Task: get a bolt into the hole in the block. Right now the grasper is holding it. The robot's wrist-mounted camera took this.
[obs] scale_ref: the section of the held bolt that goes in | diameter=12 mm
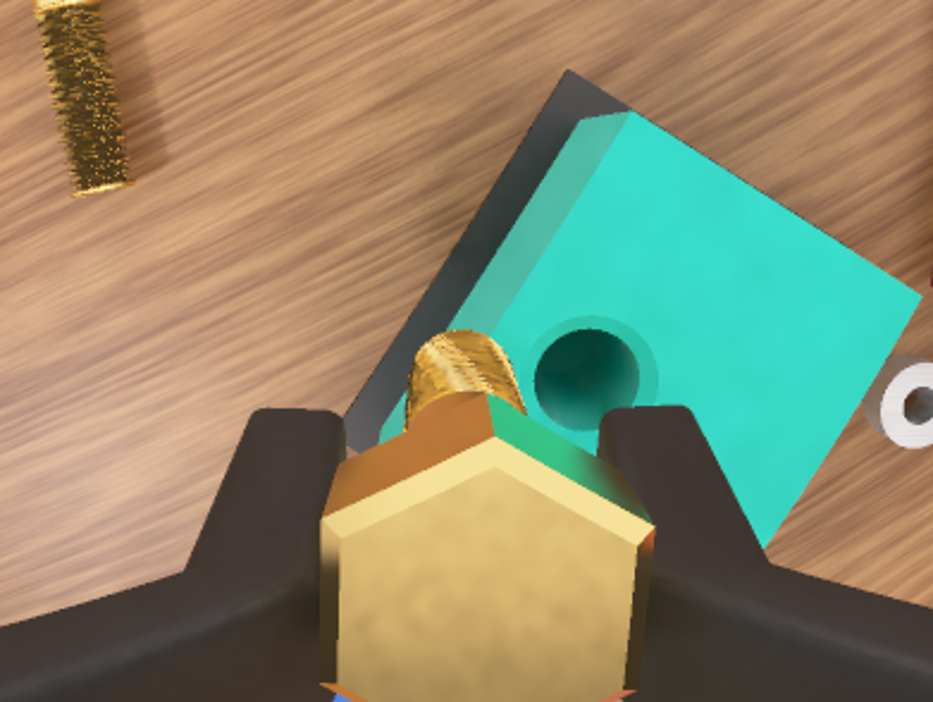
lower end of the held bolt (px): (461, 377)
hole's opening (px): (589, 384)
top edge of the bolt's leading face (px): (461, 328)
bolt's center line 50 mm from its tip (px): (476, 530)
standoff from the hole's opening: 7 mm
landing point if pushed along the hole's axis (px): (459, 364)
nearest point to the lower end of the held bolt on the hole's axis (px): (598, 398)
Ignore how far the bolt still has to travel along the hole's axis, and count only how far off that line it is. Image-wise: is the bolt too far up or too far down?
Too far up
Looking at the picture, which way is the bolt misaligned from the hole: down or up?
Up
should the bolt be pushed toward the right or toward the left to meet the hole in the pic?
toward the right
